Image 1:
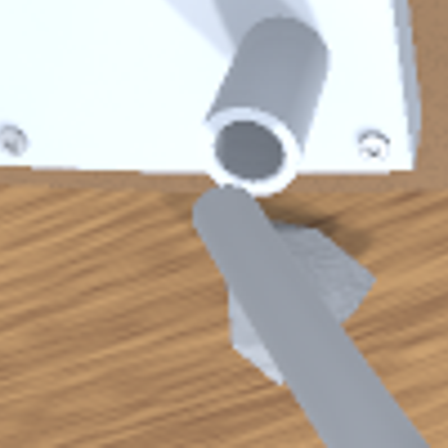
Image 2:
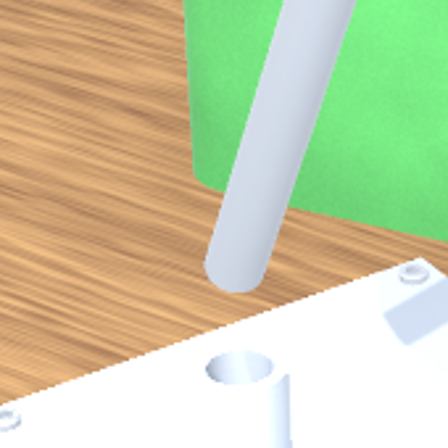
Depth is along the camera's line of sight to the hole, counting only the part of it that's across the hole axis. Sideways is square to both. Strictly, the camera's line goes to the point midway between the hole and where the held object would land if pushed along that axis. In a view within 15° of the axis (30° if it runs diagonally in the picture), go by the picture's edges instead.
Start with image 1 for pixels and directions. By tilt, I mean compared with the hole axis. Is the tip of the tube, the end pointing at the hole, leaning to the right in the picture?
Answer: No

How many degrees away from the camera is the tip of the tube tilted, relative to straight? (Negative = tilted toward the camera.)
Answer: 11°

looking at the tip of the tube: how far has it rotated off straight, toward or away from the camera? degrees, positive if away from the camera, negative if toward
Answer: +11°
